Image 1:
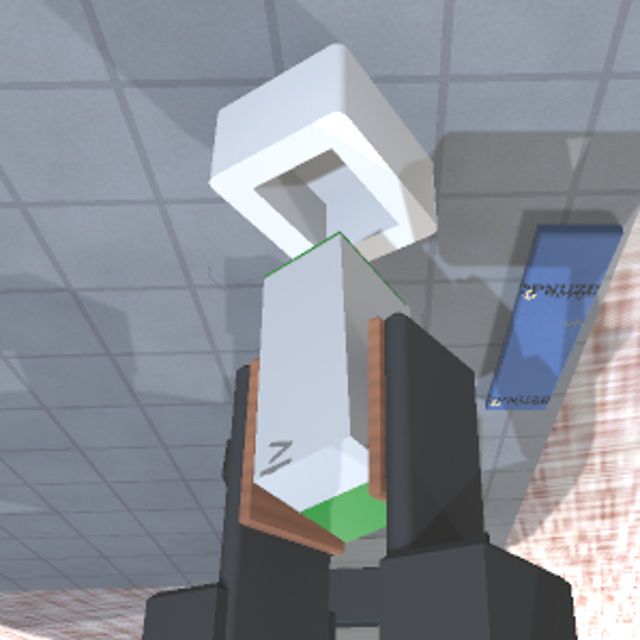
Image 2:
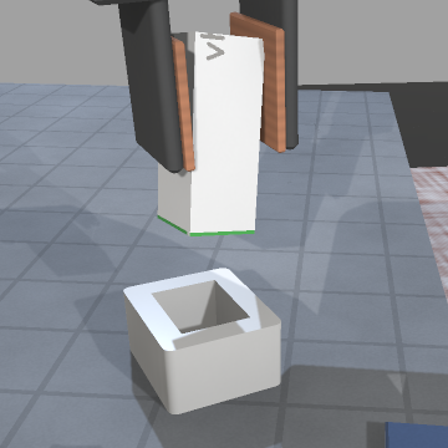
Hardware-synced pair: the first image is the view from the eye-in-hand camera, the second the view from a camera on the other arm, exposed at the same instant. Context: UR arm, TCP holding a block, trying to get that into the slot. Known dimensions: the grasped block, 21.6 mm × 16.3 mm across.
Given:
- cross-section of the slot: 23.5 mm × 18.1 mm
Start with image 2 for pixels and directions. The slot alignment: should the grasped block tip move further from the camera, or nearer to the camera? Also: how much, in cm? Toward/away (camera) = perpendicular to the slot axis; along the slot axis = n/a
0.1 cm nearer
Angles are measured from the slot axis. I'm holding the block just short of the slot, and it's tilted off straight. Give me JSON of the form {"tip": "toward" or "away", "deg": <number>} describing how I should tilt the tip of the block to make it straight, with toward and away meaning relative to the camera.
{"tip": "away", "deg": 10}
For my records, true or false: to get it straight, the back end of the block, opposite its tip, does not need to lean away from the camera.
True
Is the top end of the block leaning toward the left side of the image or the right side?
Right side
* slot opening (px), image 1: (328, 207)
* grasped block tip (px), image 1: (339, 292)
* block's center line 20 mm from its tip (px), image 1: (342, 374)
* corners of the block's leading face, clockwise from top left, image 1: (264, 276), (340, 230), (409, 307), (338, 345)
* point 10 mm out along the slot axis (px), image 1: (327, 247)
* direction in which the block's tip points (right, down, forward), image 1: [-0.08, -0.76, 0.65]
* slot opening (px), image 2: (199, 305)
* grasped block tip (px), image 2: (204, 225)
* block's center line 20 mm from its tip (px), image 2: (207, 141)
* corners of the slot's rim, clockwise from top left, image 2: (150, 293), (214, 279), (250, 317), (181, 334)
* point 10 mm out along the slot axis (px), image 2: (197, 269)
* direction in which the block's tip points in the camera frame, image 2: [-0.07, 0.95, 0.31]
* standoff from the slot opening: 2.1 cm
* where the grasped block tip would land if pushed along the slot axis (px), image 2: (208, 303)
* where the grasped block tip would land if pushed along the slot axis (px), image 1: (339, 203)
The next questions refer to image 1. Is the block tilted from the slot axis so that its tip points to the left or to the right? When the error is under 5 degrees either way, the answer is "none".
none
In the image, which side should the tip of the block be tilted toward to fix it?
Right
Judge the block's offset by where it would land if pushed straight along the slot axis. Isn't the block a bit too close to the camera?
Yes
